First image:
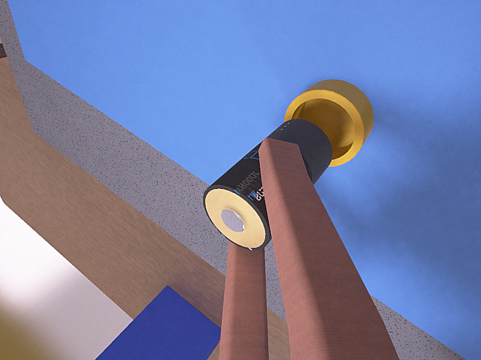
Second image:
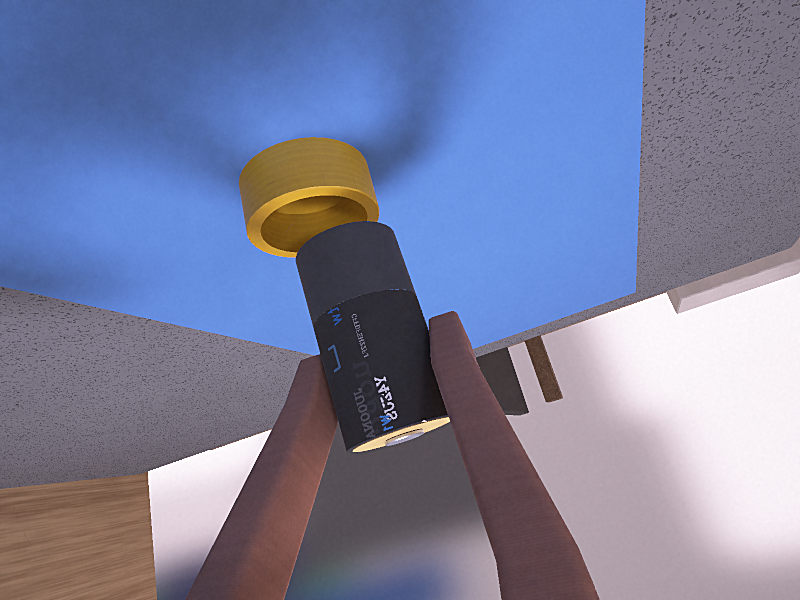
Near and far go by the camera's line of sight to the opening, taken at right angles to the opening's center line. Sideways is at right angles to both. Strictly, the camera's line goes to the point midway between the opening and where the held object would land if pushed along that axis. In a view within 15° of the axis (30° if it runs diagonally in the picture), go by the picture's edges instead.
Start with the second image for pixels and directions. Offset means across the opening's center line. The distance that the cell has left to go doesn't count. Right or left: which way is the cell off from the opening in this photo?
It's off to the right.
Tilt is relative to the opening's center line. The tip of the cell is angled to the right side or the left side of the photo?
It is angled to the left side.
